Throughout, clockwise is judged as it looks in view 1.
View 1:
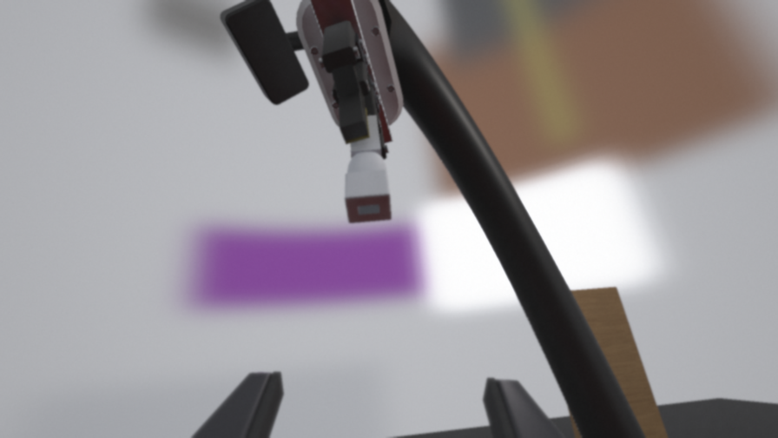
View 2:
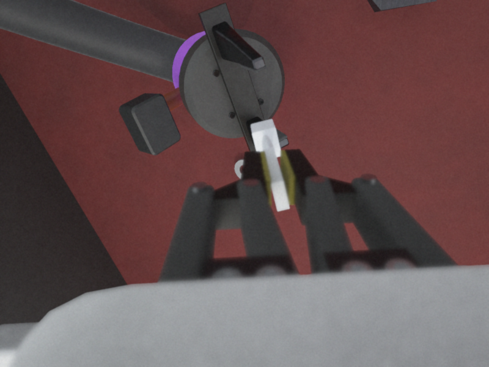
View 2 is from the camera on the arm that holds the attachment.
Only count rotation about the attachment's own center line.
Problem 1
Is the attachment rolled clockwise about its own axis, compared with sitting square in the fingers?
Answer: Yes
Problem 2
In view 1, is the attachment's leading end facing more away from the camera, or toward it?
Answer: Toward
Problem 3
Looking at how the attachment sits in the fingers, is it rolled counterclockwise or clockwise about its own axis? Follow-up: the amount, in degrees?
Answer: Clockwise, 12°
